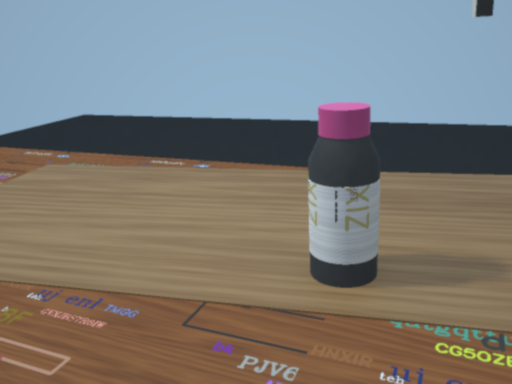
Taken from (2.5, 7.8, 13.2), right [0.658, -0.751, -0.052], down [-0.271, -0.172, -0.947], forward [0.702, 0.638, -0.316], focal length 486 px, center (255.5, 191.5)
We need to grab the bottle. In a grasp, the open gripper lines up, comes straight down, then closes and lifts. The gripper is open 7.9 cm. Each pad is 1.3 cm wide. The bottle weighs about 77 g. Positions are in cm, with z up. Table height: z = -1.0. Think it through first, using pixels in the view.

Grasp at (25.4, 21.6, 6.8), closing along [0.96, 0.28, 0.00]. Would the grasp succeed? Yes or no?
Open fingertips: (325, 164) and (364, 131)
Their height above the table: 7.8 cm
Way in: clear.
The fingers overlap it by 2.2 cm from their tips.
Width at the pads: 3.1 cm
Once gripped, the pads press on it about 25° from head-on.
Weight: about 77 g
Center of mass: (343, 202), 0.2 cm horizontally from the middle of where it's gripped
The pads can hold that.
Answer: Yes
